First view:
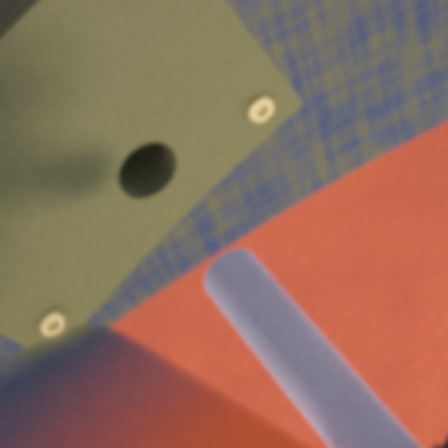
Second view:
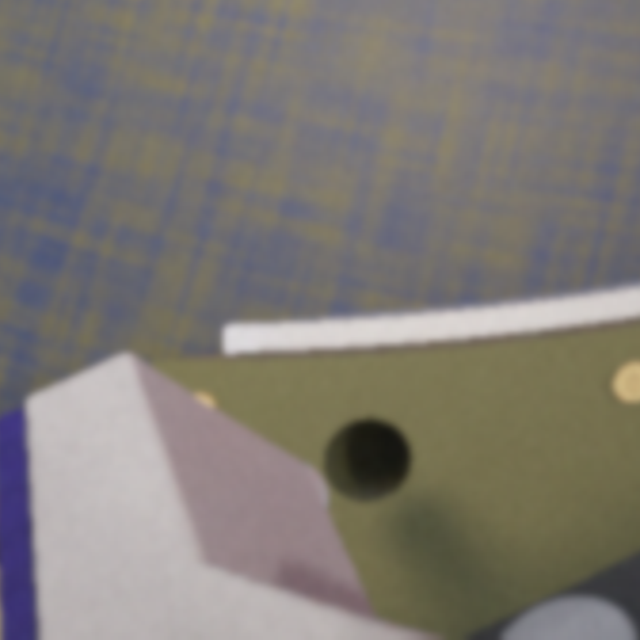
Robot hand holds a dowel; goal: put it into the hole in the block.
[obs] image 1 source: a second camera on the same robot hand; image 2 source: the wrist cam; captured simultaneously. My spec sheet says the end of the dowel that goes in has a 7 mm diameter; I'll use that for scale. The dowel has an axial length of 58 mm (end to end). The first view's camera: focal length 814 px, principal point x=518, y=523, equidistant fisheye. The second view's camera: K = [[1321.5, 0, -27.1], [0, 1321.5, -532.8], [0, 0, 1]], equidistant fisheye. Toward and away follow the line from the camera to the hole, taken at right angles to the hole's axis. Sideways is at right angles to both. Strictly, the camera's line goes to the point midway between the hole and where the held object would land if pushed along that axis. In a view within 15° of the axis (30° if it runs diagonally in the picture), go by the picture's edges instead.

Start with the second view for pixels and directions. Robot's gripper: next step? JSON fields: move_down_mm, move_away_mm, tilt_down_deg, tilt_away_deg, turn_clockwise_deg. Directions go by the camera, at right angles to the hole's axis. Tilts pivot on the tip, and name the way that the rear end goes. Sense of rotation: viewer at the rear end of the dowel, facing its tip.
{"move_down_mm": 0.1, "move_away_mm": 0.1, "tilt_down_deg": 0, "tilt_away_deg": 0, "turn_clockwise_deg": 0}
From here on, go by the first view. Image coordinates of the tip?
x=230, y=273
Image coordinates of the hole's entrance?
x=147, y=170
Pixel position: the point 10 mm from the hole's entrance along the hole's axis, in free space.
x=174, y=204
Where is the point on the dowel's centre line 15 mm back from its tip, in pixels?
x=292, y=349
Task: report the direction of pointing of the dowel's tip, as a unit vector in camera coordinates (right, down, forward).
[-0.64, -0.71, 0.30]
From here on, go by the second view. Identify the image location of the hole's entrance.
x=367, y=460
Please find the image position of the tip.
x=284, y=499
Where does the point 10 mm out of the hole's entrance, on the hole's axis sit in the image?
x=340, y=473
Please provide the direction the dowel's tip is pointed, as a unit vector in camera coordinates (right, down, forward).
[0.50, 0.53, 0.68]
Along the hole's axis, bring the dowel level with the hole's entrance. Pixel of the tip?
x=368, y=459
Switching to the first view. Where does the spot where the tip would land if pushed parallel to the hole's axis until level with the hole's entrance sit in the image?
x=147, y=171
